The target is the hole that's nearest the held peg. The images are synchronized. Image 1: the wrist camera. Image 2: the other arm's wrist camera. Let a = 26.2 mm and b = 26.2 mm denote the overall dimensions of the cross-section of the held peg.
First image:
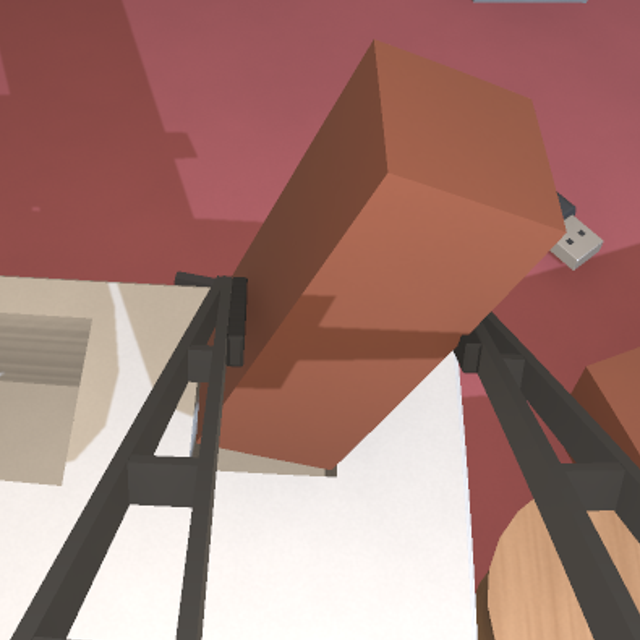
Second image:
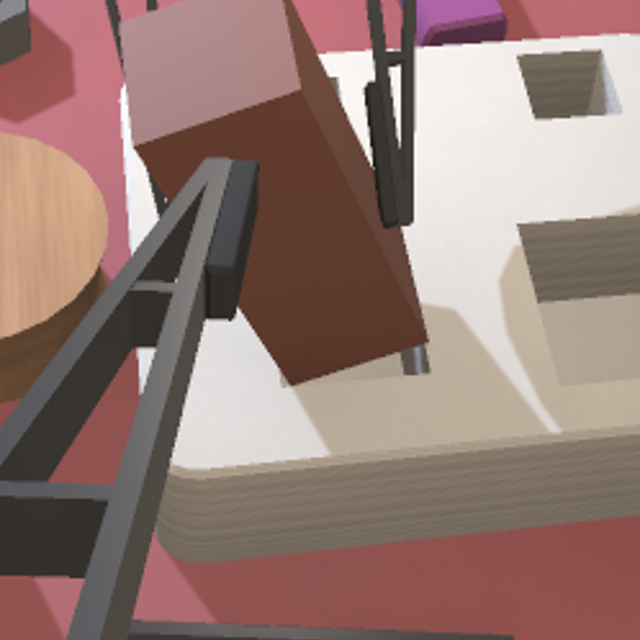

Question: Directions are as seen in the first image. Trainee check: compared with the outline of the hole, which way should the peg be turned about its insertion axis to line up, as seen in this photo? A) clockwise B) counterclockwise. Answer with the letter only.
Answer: A
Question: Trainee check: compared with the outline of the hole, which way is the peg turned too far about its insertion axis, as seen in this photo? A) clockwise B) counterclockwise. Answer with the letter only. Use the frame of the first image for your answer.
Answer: B
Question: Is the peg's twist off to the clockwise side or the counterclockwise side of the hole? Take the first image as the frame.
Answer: counterclockwise
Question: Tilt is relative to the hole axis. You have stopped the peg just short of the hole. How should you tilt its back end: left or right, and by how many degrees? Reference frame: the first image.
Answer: Left, 20°
